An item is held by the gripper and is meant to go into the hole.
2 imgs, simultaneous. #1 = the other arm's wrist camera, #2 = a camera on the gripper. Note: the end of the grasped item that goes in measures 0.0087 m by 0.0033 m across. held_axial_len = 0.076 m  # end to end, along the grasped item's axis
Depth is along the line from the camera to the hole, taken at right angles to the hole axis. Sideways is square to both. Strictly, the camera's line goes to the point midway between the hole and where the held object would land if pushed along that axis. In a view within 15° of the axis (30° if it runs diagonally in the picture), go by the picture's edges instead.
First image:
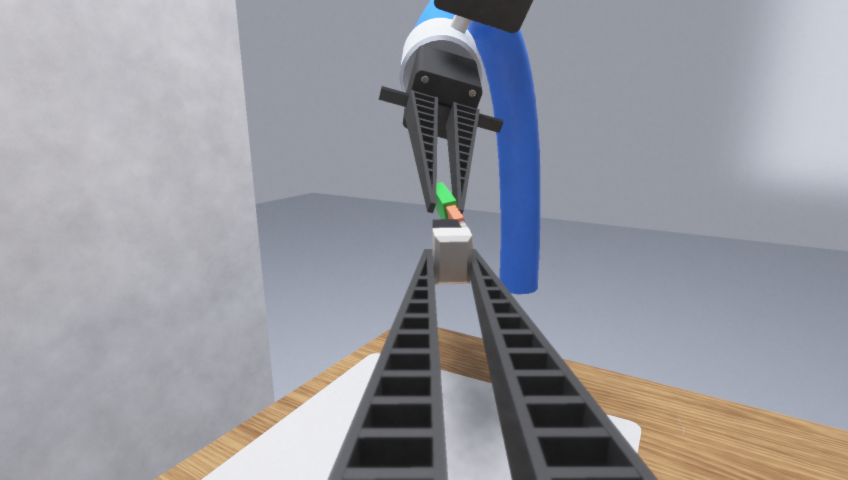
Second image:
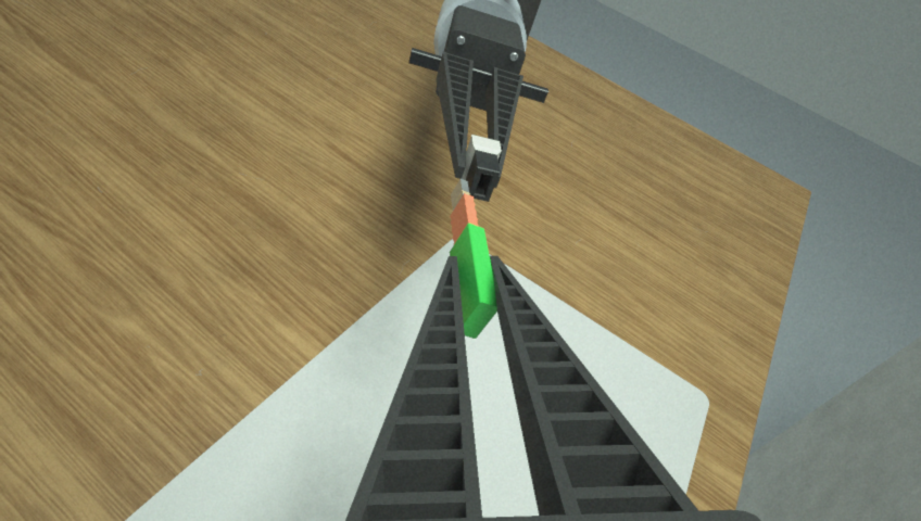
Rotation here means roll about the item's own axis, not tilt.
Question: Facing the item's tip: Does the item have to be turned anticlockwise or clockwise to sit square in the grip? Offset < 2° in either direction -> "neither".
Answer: clockwise
